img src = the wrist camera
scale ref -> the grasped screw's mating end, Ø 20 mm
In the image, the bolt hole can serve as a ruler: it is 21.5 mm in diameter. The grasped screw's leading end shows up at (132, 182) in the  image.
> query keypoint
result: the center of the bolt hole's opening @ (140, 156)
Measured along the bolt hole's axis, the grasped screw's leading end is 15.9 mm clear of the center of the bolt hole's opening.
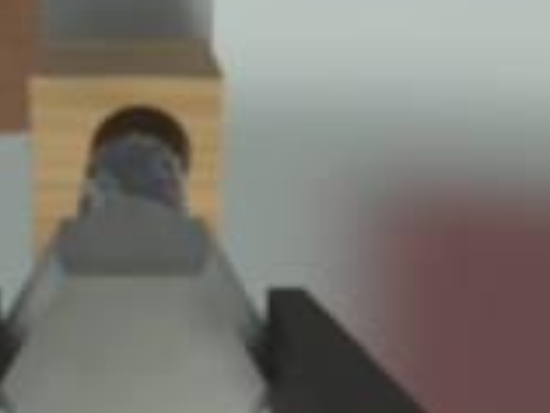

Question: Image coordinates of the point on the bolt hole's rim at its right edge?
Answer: (191, 156)
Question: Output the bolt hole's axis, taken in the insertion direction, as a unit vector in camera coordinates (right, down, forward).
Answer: [0.00, -0.32, 0.95]
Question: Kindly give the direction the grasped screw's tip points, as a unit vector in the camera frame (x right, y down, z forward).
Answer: [0.00, -0.32, 0.95]
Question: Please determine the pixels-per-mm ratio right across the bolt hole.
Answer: 4.8
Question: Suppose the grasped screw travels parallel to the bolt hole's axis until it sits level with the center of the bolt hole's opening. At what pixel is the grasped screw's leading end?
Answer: (132, 164)
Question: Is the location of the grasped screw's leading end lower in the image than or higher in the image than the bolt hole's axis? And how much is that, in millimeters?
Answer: Lower, 1.7 mm
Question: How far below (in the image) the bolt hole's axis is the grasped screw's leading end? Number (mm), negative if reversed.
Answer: 1.7
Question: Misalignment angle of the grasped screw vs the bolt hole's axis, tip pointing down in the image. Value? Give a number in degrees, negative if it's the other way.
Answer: 0
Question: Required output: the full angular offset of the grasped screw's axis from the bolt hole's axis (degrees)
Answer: 0 deg
